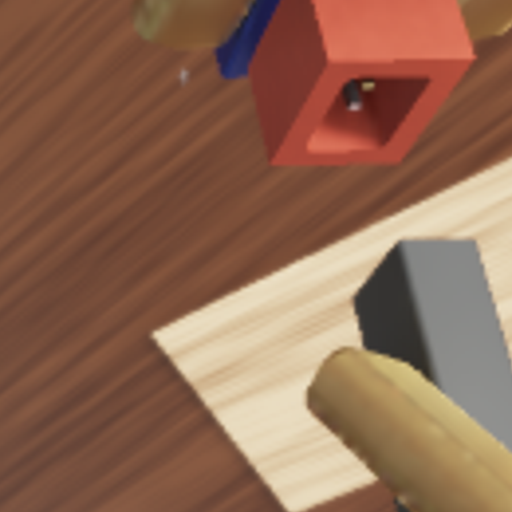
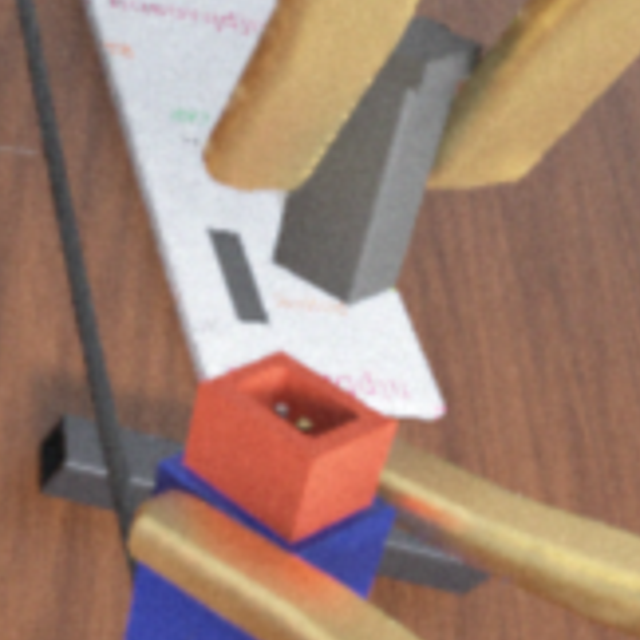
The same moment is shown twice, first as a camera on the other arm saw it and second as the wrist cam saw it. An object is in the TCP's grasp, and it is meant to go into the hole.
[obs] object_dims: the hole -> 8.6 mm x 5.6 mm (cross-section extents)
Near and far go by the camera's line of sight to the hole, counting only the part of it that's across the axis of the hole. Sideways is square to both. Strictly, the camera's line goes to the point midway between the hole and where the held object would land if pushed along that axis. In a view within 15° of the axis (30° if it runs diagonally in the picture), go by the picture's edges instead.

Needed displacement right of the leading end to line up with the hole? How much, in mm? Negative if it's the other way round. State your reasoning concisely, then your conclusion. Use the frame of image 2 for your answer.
Leading end at (330, 277), hole at (296, 401)
Gap along the axis ≈ 11.7 mm
Pushed straight in, it lands at (297, 402)
Its miss has a component of 1.3 px right
Scale that way ≈ 13.12 px/mm
Offset = 1.3 / 13.12 = 0.1 mm
Answer: -0.1

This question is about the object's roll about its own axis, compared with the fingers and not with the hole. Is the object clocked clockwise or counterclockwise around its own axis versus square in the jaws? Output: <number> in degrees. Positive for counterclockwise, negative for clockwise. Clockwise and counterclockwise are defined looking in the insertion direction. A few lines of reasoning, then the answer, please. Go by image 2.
Across its leading end, its midline runs from (290, 254) to (372, 301)
Square in the fingers, that would run from (314, 250) to (347, 305)
So it's rolled about 30° counterclockwise
Answer: 30

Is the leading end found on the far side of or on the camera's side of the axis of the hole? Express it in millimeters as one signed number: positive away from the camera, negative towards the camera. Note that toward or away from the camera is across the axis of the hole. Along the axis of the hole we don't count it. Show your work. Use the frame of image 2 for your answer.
Image 2: leading end at (330, 277), hole at (296, 401)
Image 1: leading end at (410, 267), hole at (366, 115)
Let g be the gap along the axis, d the offset away from image 2's camera, and s the offset to the right in image 2
s ≈ 0.1 mm
In image 2 it looks 9.6 mm out along the axis: 0.83 g + 0.56 d = 9.6
In image 1 it looks 0.2 mm across the axis (right is positive): -0.99 d - 0.14 s = 0.2
Solving: g = 11.7 mm, d = -0.2 mm
Answer: -0.2
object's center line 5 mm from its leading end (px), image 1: (429, 338)
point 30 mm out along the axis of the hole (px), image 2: (391, 41)
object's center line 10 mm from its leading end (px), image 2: (363, 155)
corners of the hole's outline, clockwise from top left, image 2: (232, 385), (281, 364), (363, 416), (312, 440)
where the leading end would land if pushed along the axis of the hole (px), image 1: (368, 113)
